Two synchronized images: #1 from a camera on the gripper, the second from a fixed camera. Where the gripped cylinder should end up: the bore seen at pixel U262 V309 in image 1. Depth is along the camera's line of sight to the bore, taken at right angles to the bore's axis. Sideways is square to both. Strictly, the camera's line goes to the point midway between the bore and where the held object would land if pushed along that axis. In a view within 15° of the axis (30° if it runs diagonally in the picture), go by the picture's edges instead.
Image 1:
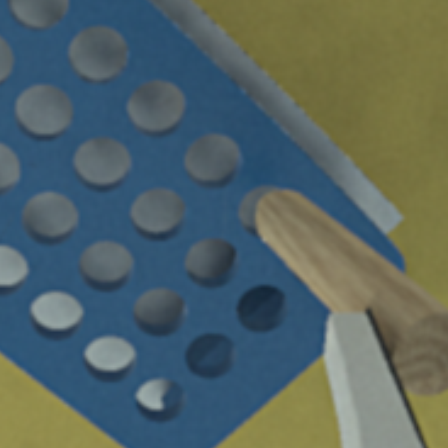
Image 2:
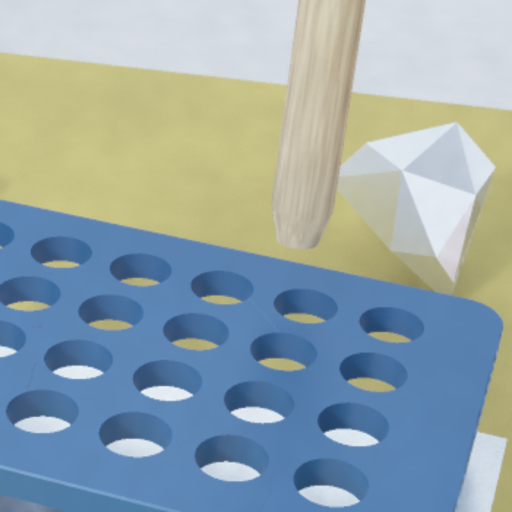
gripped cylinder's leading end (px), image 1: [274, 210]
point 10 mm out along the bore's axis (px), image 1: [269, 326]
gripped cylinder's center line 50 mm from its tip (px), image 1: [350, 278]
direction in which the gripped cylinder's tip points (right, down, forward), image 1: [-0.15, -0.34, 0.93]
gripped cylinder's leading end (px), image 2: [297, 240]
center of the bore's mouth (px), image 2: [373, 371]
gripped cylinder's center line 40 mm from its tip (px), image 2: [324, 56]
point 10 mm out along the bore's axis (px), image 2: [380, 330]
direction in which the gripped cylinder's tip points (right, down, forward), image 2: [-0.10, 0.90, 0.43]
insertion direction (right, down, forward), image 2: [-0.06, 0.83, 0.55]
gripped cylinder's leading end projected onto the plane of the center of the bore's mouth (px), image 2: [291, 293]
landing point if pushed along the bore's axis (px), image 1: [265, 191]
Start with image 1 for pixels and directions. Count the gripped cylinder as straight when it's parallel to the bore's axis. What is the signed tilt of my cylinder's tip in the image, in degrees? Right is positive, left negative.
-7°
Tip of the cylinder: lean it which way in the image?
Right
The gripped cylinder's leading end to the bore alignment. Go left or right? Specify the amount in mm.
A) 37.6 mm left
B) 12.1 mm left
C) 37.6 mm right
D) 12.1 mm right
B
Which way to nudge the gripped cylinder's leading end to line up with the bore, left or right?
left
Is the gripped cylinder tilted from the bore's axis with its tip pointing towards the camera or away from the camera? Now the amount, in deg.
away, 3°
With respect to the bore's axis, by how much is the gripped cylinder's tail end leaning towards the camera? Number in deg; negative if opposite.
3
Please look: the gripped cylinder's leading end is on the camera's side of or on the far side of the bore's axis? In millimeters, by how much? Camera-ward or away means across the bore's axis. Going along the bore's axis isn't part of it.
camera's side, 29.5 mm
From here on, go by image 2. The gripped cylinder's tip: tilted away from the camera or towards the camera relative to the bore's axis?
towards
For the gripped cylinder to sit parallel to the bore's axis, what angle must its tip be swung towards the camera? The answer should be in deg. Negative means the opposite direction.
-8
